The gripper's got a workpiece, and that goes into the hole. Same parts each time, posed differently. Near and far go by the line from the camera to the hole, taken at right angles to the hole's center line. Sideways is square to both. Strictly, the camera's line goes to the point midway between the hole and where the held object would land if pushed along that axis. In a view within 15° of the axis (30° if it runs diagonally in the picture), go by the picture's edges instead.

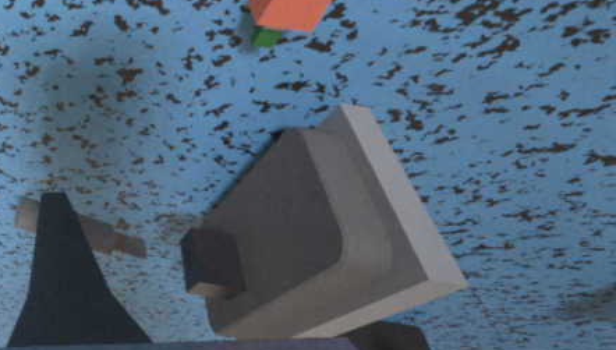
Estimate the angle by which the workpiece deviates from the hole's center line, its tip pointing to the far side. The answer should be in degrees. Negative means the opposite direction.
14
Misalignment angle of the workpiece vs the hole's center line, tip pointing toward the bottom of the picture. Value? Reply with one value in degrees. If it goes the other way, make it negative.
7
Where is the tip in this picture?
(145, 250)
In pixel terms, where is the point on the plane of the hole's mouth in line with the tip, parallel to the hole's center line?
(186, 257)

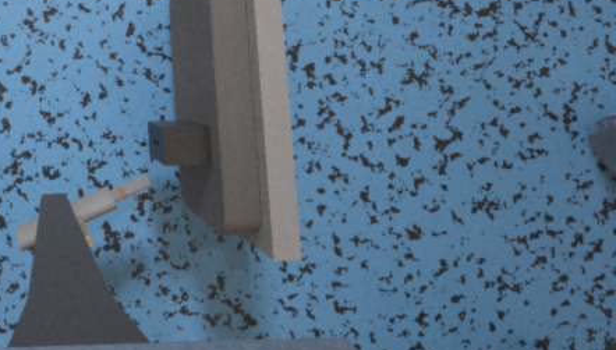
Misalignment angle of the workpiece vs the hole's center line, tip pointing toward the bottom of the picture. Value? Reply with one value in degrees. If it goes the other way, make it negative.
-21
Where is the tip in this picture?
(148, 180)
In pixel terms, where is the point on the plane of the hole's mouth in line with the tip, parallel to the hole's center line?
(156, 180)

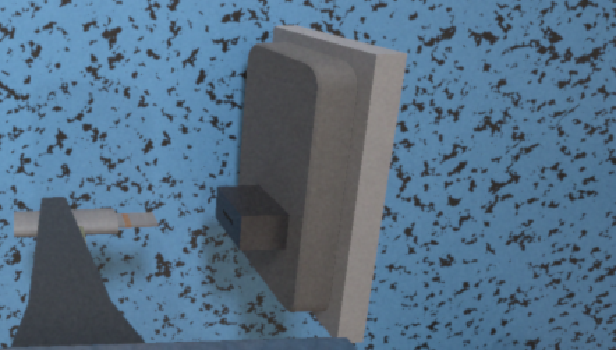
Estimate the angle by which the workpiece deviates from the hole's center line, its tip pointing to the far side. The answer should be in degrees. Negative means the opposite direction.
0
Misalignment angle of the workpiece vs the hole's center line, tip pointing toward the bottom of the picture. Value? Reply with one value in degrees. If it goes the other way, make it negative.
0
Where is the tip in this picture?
(155, 219)
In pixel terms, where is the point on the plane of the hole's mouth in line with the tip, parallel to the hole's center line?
(227, 216)

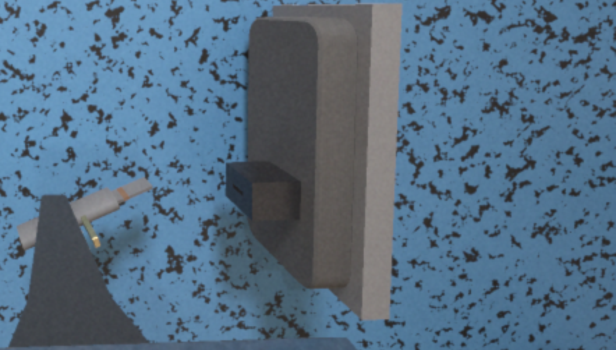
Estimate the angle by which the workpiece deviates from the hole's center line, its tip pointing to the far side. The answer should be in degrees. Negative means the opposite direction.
1
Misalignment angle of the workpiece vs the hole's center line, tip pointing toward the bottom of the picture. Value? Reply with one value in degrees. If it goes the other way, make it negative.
-20
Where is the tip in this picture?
(148, 182)
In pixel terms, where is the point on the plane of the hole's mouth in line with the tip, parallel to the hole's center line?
(227, 179)

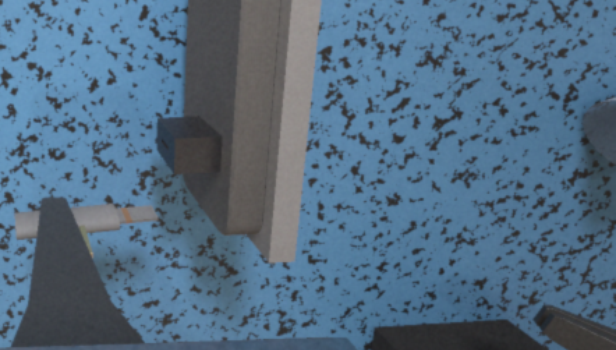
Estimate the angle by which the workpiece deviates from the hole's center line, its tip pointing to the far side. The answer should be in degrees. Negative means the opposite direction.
2
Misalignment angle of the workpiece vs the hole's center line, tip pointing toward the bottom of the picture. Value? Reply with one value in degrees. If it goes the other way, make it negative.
-2
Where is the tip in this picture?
(154, 212)
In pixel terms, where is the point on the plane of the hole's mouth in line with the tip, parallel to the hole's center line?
(166, 212)

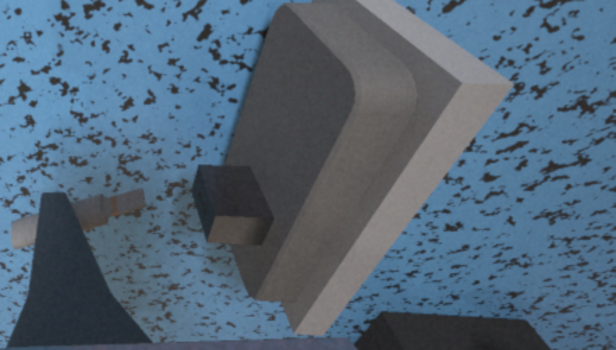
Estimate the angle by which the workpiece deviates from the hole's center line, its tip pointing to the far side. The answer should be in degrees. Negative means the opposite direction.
-26
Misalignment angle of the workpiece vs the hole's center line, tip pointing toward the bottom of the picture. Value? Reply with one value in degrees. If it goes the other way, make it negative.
-17
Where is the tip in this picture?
(144, 197)
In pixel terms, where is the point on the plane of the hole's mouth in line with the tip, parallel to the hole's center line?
(194, 199)

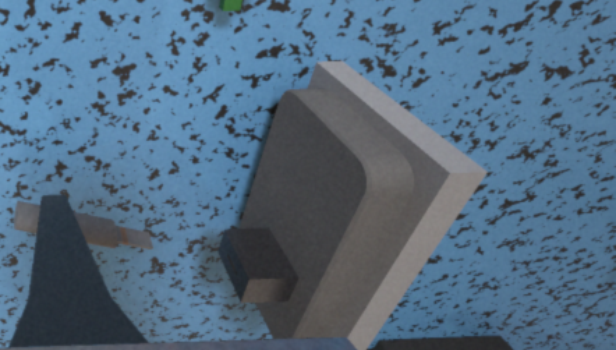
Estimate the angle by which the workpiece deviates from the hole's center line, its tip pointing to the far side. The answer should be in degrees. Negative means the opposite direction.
12
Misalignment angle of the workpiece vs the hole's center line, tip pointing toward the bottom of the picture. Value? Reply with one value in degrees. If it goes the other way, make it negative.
11
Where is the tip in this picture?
(150, 240)
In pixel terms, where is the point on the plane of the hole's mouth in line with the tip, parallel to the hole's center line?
(220, 238)

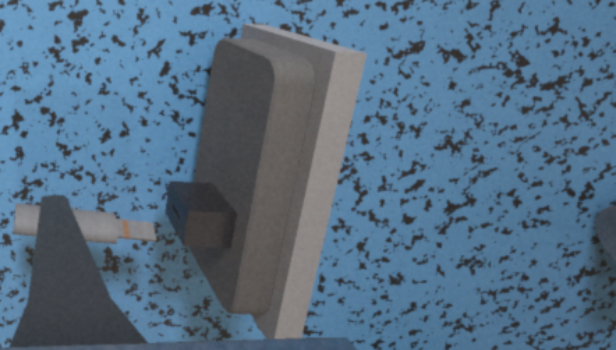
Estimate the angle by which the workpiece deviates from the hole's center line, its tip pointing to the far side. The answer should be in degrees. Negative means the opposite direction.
2
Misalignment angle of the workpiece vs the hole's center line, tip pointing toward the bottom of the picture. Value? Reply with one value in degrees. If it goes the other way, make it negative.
3
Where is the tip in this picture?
(154, 232)
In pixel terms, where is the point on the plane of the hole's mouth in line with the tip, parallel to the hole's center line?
(168, 232)
